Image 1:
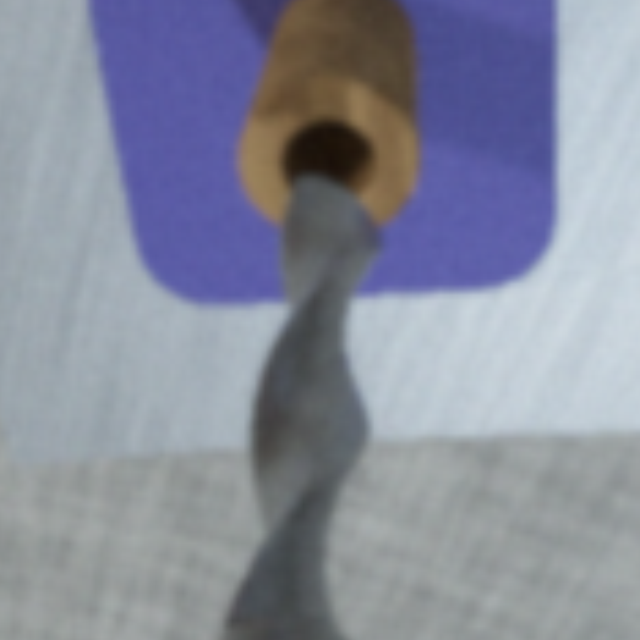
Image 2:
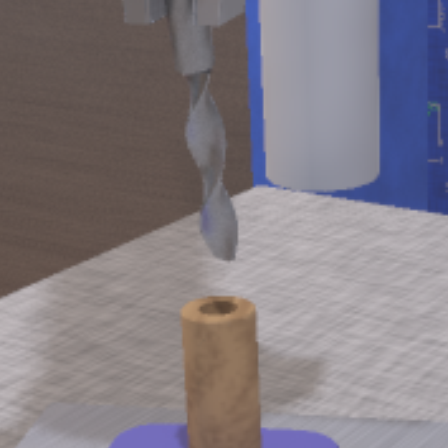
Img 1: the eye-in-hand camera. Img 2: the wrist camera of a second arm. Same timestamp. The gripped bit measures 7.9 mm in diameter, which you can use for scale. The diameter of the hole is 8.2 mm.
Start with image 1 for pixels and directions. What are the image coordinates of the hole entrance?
[328, 163]
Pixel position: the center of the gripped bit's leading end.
[336, 207]
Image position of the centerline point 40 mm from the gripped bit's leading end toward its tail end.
[289, 632]
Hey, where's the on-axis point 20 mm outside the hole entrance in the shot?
[314, 267]
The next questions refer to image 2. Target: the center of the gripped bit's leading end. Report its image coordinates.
[222, 254]
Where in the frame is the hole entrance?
[218, 308]
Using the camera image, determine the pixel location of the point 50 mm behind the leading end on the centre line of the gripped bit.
[189, 23]
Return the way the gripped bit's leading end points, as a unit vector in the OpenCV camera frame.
[0.12, 0.85, 0.51]
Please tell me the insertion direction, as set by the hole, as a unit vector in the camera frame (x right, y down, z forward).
[0.04, 0.93, 0.35]
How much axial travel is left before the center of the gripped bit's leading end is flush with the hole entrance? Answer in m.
0.012 m
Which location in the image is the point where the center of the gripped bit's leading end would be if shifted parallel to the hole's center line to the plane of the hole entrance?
[225, 306]
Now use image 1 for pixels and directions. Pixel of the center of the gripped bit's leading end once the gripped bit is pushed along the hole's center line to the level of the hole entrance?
[342, 152]
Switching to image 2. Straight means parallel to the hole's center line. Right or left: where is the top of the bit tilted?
left
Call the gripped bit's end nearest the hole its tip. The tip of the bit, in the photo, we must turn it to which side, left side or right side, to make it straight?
left
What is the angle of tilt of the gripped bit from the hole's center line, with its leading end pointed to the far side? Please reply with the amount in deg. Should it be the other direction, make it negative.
10
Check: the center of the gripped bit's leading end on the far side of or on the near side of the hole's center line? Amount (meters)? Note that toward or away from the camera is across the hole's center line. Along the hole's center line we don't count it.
far side, 0.001 m
